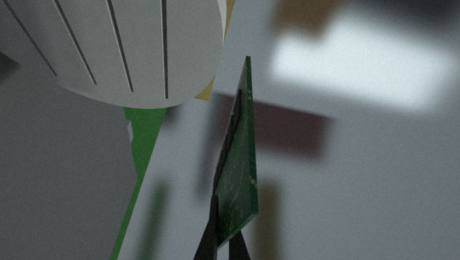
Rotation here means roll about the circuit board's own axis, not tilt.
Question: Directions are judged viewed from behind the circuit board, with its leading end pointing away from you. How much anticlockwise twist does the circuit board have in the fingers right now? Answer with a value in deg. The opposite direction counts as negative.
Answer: -10
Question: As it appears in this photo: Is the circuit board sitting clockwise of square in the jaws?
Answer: Yes
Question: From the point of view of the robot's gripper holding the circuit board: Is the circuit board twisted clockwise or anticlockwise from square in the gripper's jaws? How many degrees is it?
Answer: 10° clockwise
